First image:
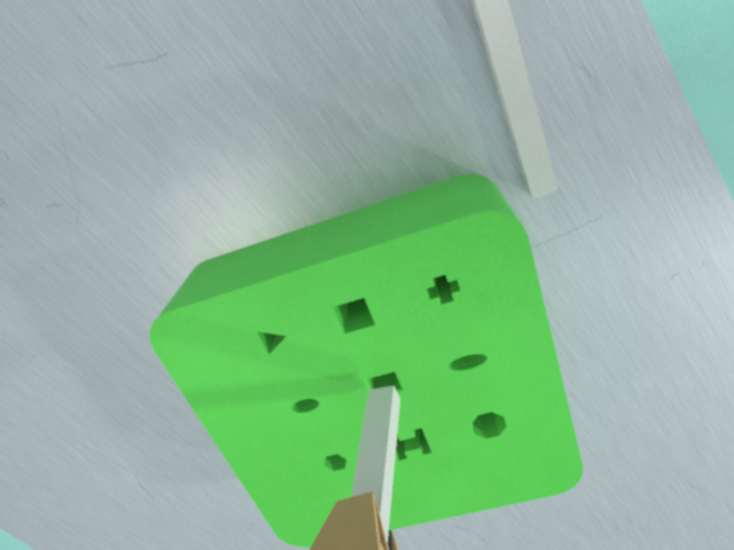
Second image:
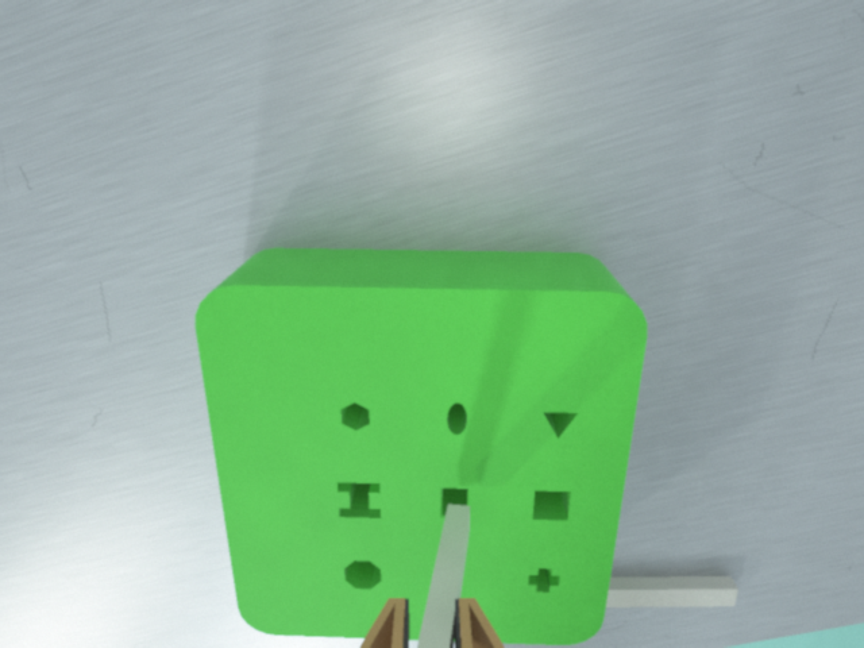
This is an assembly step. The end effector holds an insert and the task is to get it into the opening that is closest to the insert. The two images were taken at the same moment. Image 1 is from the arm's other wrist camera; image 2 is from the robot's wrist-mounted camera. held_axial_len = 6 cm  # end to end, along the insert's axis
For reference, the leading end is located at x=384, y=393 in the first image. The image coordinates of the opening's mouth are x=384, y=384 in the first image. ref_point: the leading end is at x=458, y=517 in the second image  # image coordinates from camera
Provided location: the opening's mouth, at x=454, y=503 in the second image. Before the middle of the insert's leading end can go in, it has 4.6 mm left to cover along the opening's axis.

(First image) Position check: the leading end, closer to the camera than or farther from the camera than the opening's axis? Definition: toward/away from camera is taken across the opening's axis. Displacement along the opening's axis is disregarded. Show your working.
The first image: leading end at x=384, y=393, opening at x=384, y=384
The second image: leading end at x=458, y=517, opening at x=454, y=503
Let g be the gap along the axis, d the offset away from the first image's camera, and s the offset to the right in the first image
s ≈ 0.1 mm
In the first image it looks 2.1 mm out along the axis: 0.63 g + 0.78 d = 2.1
In the second image it looks 3.2 mm out along the axis: 0.62 g - 0.27 d + 0.73 s = 3.2
Solving: g = 4.6 mm, d = -1.0 mm
Answer: closer

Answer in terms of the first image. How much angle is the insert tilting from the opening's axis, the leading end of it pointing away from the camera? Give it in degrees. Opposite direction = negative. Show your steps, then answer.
Leading end at x=384, y=393
20 mm back along its center line: x=376, y=459
If it were straight, that would be at x=384, y=451
The difference has a component of 9.4 px farther from the camera
At about 3.19 px/mm, that's 9.4 / 3.19 = 2.9 mm
Its tail end leans asin(2.9 / 20) = 8° that way, so its leading end points closer to the camera
Answer: -8

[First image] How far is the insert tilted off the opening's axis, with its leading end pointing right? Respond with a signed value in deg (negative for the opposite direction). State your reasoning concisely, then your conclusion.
Leading end at x=384, y=393
20 mm back along its center line: x=376, y=459
If it were straight, that would be at x=384, y=451
The difference has a component of 8.4 px left
At about 4.37 px/mm, that's 8.4 / 4.37 = 1.9 mm
Its tail end leans asin(1.9 / 20) = 5° that way, so its leading end points right
Answer: 5
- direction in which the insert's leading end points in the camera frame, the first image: [0.12, -0.58, 0.81]
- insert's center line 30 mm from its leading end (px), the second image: x=443, y=606
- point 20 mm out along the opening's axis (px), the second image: x=455, y=565
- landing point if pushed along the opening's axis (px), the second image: x=458, y=504
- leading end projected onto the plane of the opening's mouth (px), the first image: x=384, y=381

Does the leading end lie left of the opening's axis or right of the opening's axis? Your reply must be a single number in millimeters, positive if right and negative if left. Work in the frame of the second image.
0.9

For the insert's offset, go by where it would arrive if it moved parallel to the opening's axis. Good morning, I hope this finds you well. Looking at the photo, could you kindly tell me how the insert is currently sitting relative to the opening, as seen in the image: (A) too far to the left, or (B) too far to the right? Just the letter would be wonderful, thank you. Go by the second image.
B
